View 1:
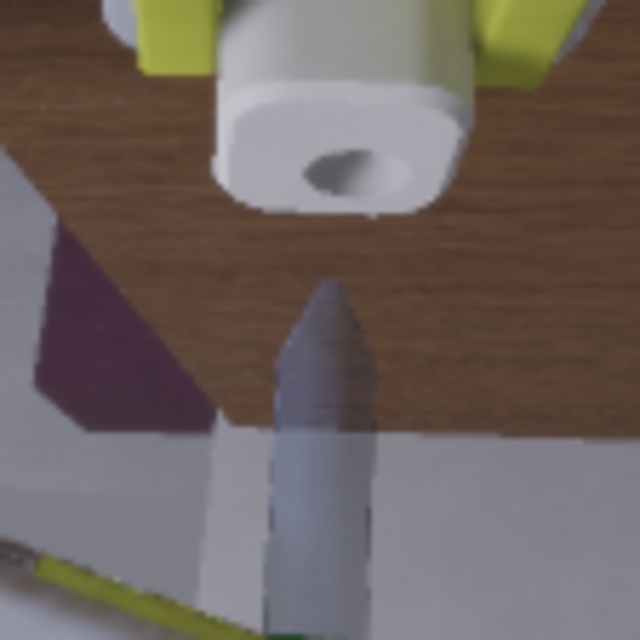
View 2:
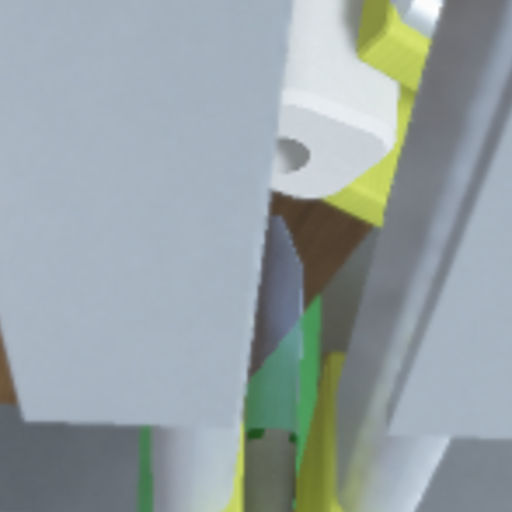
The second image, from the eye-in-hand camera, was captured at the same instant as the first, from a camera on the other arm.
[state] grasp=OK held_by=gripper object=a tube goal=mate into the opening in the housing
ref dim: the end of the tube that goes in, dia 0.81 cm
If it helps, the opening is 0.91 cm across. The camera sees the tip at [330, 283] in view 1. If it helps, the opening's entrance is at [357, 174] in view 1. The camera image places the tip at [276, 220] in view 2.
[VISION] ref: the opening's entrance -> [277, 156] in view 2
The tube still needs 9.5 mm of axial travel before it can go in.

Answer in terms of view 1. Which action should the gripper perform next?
Move the tube 0.21 cm right and 0.07 cm closer to the camera. Then push it straight in.
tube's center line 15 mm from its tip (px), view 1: [322, 459]
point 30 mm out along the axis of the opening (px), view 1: [355, 526]
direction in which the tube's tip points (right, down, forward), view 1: [0.08, -0.94, 0.33]
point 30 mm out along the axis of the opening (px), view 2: [265, 378]
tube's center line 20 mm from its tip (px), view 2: [270, 368]
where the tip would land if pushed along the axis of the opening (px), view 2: [280, 147]
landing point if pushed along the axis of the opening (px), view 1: [331, 178]
